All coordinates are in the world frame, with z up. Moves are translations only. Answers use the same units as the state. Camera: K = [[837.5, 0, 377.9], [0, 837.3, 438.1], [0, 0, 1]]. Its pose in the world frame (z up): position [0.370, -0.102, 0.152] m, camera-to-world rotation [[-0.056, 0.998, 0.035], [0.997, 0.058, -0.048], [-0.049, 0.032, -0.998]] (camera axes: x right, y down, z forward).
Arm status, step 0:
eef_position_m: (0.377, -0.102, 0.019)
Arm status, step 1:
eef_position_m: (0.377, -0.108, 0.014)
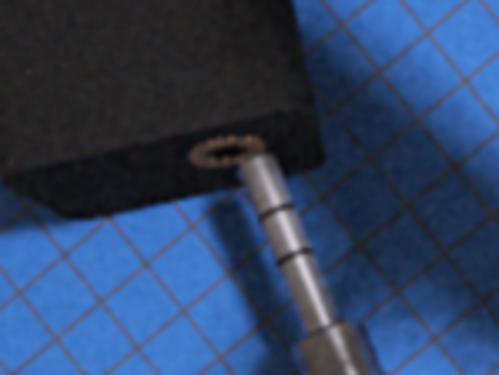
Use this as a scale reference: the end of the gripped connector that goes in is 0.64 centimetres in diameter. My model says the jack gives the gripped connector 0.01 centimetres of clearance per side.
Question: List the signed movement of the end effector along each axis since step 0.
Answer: (0.000, -0.006, -0.005)

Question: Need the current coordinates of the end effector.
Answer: (0.377, -0.108, 0.014)
